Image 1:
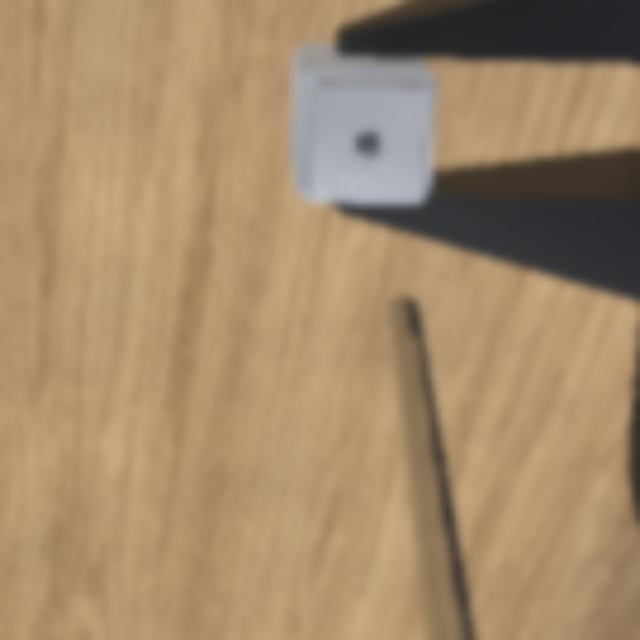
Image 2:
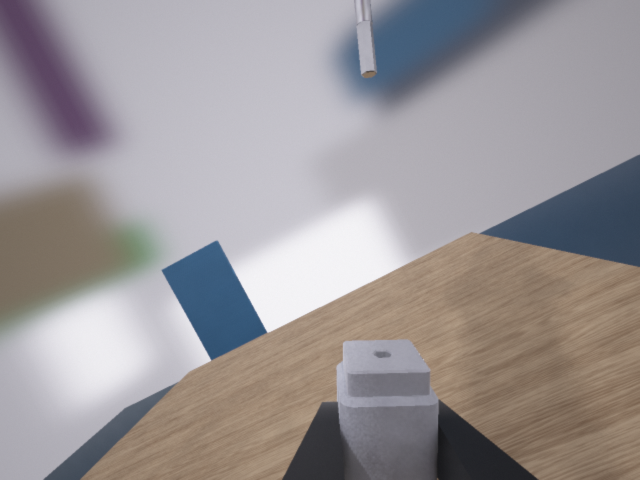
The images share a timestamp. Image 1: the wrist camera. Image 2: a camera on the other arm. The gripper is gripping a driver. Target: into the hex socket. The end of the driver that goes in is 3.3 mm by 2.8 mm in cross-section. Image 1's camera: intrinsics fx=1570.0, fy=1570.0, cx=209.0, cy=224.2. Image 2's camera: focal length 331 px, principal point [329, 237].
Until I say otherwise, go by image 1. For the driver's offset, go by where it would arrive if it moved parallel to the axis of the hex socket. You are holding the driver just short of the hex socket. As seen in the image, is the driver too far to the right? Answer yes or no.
No
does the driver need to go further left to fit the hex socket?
no
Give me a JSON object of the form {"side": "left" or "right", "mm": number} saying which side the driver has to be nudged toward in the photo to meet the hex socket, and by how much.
{"side": "right", "mm": 2.4}
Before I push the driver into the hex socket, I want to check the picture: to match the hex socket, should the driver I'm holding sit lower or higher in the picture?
higher
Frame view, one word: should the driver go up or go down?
up
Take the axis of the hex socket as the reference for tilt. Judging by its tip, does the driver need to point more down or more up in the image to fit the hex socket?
down
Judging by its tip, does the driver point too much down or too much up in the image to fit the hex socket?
up
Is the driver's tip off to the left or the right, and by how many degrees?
The right, 3°
